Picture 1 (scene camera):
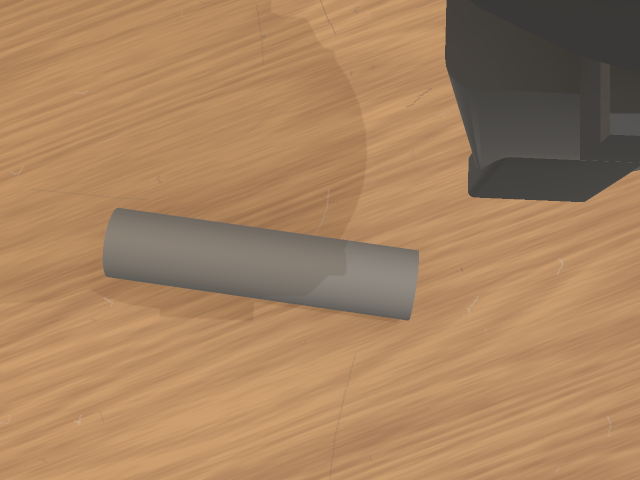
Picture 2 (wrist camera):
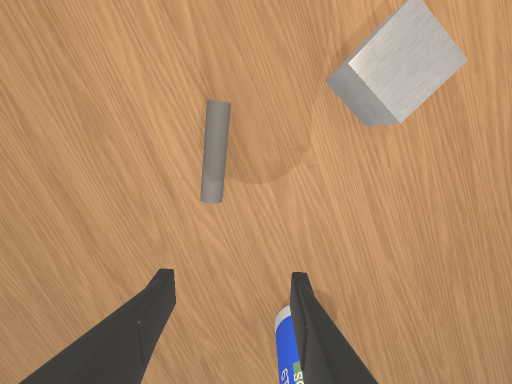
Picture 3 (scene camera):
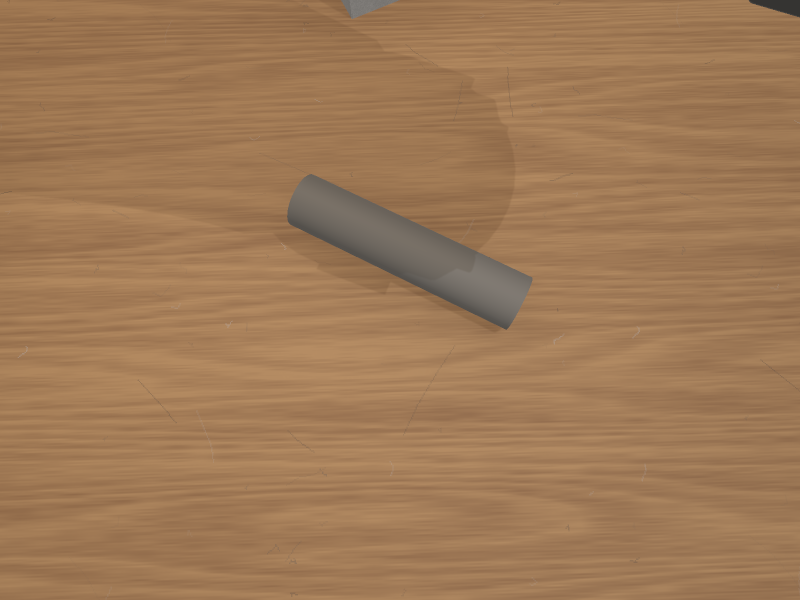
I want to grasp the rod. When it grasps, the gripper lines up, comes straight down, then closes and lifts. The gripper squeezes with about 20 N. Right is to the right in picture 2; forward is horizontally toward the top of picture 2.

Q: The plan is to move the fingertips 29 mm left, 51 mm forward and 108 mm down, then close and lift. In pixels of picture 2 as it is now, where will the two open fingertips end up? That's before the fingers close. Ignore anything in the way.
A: (180, 153) and (241, 155)

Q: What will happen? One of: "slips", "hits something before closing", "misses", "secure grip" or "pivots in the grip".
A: misses

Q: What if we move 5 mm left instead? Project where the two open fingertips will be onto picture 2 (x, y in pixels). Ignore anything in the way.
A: (164, 286) and (279, 289)

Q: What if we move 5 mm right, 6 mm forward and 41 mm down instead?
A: (206, 235) and (290, 237)

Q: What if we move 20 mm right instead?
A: (219, 286) and (334, 289)
